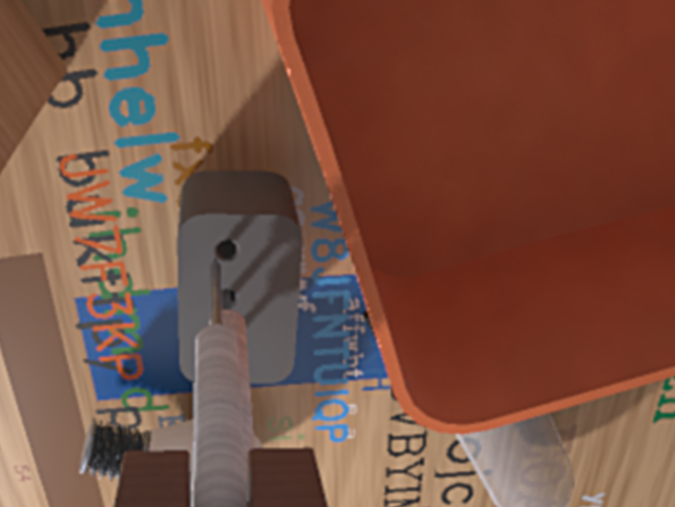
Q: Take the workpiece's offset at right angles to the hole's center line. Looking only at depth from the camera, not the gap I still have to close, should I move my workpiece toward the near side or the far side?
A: Toward the near side.

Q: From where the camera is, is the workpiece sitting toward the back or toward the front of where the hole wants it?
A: back

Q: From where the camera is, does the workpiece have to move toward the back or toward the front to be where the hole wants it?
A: front

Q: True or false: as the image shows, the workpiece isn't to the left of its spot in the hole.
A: False
